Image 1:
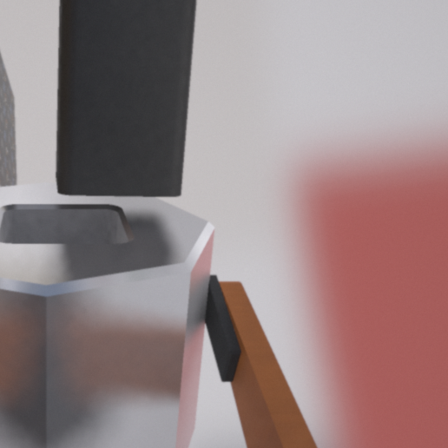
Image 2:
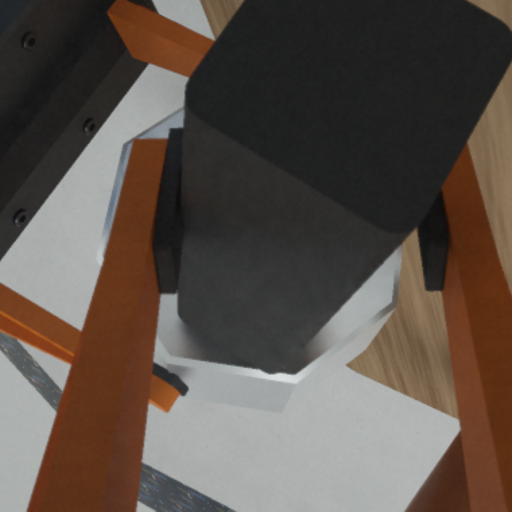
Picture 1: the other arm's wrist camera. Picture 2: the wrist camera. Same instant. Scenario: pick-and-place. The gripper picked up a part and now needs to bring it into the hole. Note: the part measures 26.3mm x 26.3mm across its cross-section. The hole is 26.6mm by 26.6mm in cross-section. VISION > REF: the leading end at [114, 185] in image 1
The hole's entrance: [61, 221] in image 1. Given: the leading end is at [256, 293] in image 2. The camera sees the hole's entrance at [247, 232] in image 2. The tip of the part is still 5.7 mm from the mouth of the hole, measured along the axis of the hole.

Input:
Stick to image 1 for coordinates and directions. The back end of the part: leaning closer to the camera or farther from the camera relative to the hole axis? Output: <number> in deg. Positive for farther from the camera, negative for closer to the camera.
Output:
4
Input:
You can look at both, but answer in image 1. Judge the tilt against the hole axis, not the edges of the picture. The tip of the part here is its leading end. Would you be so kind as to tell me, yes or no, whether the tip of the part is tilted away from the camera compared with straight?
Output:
No
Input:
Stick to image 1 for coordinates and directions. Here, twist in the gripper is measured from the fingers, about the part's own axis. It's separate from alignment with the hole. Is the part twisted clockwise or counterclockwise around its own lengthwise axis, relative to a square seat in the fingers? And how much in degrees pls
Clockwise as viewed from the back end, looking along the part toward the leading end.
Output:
clockwise, 31 degrees
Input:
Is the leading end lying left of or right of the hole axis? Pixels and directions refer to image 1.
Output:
right
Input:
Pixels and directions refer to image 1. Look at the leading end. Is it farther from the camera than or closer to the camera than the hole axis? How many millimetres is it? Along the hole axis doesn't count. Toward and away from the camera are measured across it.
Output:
farther, 10.3 mm
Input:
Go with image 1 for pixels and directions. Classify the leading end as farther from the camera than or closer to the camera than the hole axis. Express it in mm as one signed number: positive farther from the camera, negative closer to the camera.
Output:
10.3
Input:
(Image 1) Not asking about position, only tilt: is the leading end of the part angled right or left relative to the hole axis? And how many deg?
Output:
left, 1 degree
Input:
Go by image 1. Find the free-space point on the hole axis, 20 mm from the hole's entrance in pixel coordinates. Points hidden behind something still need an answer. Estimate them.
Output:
[62, 128]
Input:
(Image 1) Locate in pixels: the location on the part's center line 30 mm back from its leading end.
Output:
[120, 45]
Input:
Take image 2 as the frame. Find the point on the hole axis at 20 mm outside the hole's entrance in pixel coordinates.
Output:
[250, 204]
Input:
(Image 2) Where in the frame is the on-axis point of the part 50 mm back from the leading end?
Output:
[280, 238]
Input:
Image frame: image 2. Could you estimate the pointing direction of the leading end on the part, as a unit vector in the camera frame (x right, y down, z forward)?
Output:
[-0.12, 0.36, 0.92]
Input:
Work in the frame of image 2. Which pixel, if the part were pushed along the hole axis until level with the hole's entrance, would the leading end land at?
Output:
[255, 300]
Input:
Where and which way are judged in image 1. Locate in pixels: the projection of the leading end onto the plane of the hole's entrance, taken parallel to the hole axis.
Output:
[113, 209]
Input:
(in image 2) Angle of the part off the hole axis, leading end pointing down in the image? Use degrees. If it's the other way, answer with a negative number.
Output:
-3
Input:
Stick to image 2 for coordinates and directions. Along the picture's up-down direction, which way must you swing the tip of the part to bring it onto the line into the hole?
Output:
Downward
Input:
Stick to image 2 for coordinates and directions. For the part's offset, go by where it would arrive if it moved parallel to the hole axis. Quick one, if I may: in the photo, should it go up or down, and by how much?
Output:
Up, 15.2 mm
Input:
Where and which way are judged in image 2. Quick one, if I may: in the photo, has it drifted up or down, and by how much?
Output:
Down, 15.2 mm
